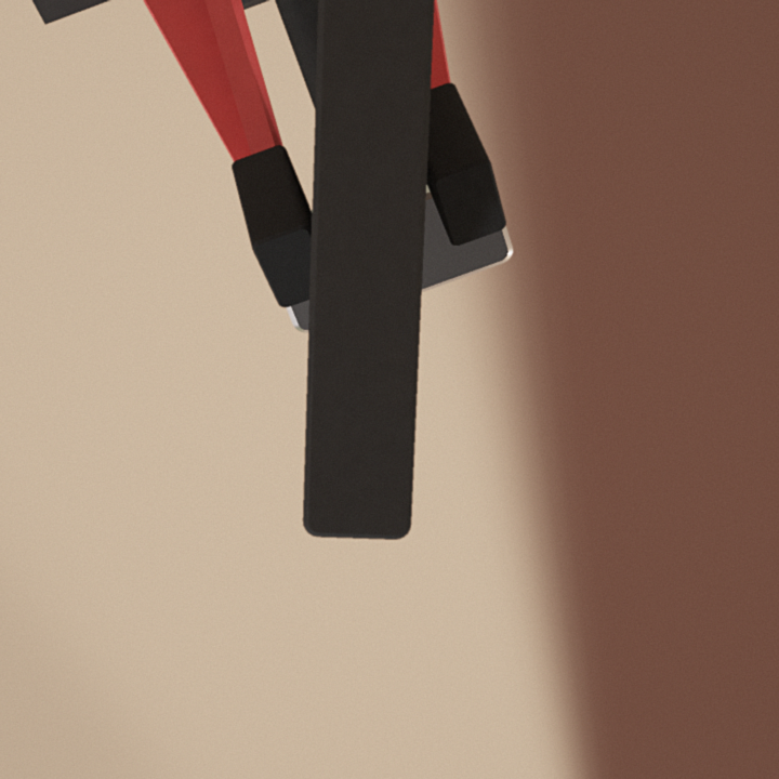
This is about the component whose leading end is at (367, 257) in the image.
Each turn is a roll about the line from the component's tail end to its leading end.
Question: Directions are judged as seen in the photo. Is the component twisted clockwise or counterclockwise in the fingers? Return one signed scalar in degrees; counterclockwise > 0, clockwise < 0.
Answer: -22

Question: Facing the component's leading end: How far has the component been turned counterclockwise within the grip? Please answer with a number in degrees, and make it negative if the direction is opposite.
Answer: -22

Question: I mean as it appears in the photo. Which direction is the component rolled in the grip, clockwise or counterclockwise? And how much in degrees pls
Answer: Clockwise, 22 degrees

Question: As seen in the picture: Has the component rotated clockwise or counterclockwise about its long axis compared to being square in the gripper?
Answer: Clockwise

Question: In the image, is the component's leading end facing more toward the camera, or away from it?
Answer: Toward
